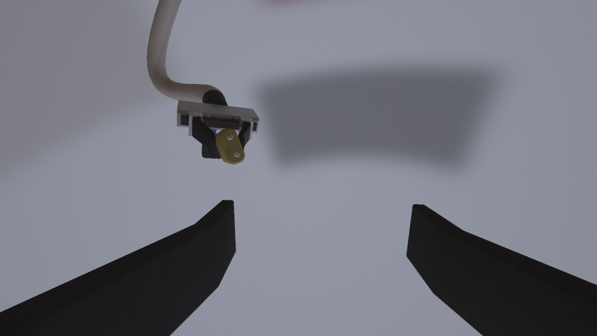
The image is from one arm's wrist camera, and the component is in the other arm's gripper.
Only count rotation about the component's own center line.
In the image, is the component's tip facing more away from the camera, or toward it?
Toward
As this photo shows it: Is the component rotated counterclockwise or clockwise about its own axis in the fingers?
Counterclockwise
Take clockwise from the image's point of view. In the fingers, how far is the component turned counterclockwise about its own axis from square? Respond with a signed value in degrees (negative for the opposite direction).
22.7
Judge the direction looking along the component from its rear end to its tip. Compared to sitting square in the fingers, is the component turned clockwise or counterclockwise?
Clockwise
